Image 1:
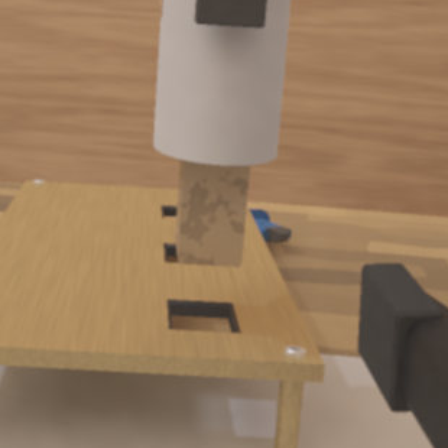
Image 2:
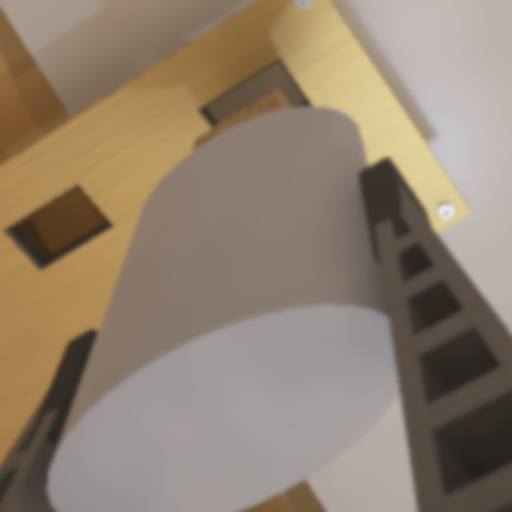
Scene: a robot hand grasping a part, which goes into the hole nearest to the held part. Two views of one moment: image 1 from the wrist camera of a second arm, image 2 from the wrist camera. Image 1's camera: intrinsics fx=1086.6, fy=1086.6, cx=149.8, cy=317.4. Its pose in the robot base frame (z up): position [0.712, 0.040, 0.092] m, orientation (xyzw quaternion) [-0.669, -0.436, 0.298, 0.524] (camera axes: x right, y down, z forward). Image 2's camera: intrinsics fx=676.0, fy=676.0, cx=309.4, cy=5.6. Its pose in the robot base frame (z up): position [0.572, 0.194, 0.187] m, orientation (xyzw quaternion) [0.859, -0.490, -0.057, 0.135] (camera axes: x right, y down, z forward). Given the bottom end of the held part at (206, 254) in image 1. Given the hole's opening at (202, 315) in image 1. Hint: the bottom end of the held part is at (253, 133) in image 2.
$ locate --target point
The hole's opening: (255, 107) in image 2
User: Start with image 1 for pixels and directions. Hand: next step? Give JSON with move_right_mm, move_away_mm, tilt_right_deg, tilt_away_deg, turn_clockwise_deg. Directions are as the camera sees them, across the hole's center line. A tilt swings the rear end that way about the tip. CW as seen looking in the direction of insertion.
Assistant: {"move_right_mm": 0.0, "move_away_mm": 0.0, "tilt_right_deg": 0, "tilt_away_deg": 0, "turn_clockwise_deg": 0}
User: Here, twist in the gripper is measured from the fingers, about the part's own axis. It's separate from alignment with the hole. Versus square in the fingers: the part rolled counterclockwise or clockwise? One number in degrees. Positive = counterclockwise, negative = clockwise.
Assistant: 0.0
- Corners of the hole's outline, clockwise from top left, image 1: (170, 300), (229, 303), (236, 332), (172, 328)
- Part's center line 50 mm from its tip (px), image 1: (223, 27)
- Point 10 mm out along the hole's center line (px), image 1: (205, 273)
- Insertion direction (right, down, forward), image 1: [-0.06, 0.96, 0.27]
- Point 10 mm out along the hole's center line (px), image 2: (253, 125)
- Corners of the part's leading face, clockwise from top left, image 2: (198, 136), (277, 88), (307, 130), (230, 177)
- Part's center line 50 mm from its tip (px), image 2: (240, 270)
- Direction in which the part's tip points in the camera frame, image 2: [-0.04, -0.29, 0.96]
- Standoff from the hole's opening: 14.6 mm
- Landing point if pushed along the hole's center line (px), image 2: (255, 107)
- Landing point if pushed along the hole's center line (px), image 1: (202, 315)
